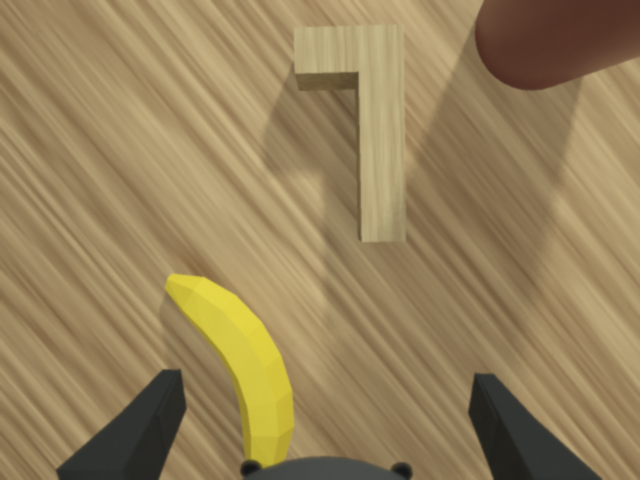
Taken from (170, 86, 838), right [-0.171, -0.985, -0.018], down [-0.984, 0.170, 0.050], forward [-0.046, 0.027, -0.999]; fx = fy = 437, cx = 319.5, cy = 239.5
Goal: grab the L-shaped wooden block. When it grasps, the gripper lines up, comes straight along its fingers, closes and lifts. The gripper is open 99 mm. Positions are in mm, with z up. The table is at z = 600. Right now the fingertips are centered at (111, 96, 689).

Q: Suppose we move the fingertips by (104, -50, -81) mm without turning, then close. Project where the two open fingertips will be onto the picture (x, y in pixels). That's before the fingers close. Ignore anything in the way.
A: (292, 117) and (484, 117)

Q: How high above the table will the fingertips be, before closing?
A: 9 mm

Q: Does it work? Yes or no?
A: Yes

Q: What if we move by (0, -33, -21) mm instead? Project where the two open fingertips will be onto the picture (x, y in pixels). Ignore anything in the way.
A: (283, 354) and (537, 358)

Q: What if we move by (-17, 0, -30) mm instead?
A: (215, 401) and (453, 404)

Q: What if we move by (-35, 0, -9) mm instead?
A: (209, 471) and (477, 476)

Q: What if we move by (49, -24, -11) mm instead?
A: (234, 237) and (507, 239)

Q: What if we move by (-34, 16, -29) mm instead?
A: (185, 447) and (423, 450)

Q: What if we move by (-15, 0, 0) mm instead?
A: (191, 429) and (477, 433)
